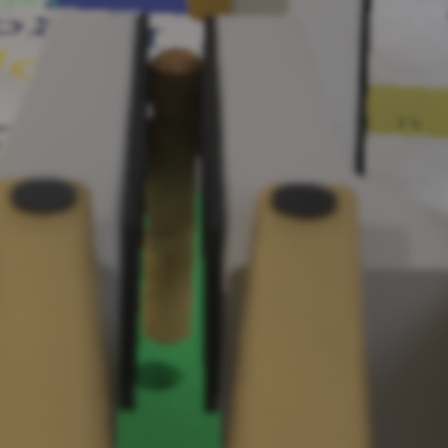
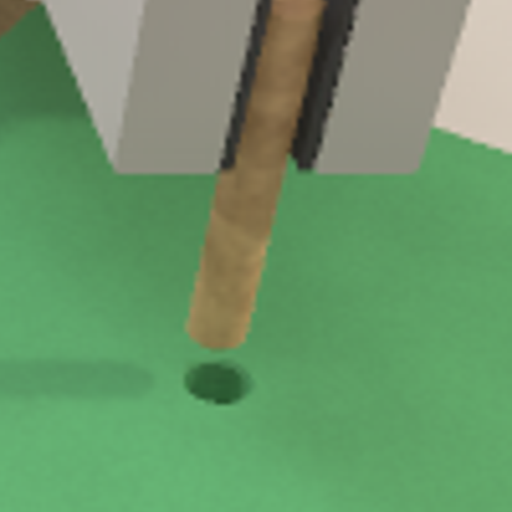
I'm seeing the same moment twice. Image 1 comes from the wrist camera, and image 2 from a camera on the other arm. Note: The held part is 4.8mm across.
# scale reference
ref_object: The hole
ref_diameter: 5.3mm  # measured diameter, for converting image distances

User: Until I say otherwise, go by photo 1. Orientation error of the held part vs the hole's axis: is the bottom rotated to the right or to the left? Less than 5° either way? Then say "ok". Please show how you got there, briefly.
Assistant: Bottom at (166, 335)
20 mm back along its center line: (173, 153)
If it were straight, that would be at (170, 152)
The difference has a component of 3.4 px to the right
At about 10.72 px/mm, that's 3.4 / 10.72 = 0.3 mm
Its top leans asin(0.3 / 20) = 1° that way, so its bottom points to the left
So: ok
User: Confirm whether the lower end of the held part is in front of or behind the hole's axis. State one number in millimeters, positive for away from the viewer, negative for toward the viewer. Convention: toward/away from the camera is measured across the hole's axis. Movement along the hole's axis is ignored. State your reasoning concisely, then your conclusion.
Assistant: Photo 1: bottom at (166, 335), hole at (155, 372)
Photo 2: bottom at (214, 337), hole at (216, 379)
Let g be the gap along the axis, d the offset away from photo 1's camera, and s the offset to the right in photo 1
s ≈ 1.0 mm
In photo 1 it looks 3.6 mm out along the axis: 0.83 g + 0.56 d = 3.6
In photo 2 it looks 3.2 mm out along the axis: 0.8 g - 0.57 d - 0.22 s = 3.2
Solving: g = 4.3 mm, d = 0.0 mm
So: 0.0
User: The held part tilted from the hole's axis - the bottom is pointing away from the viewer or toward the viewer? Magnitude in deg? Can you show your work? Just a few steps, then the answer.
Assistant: Bottom at (166, 335)
20 mm back along its center line: (173, 153)
If it were straight, that would be at (170, 152)
The difference has a component of 0.5 px toward the viewer
At about 4.67 px/mm, that's 0.5 / 4.67 = 0.1 mm
Its top leans asin(0.1 / 20) = 0° that way
So: 0°
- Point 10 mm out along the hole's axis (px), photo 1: (157, 285)
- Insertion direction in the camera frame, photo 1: [-0.02, 0.92, 0.39]
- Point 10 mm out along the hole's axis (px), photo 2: (241, 279)
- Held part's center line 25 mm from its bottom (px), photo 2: (278, 55)
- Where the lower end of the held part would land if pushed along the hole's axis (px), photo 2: (204, 380)
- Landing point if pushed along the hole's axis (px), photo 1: (166, 373)
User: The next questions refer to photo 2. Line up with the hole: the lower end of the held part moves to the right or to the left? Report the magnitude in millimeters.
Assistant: Right, 0.9 mm
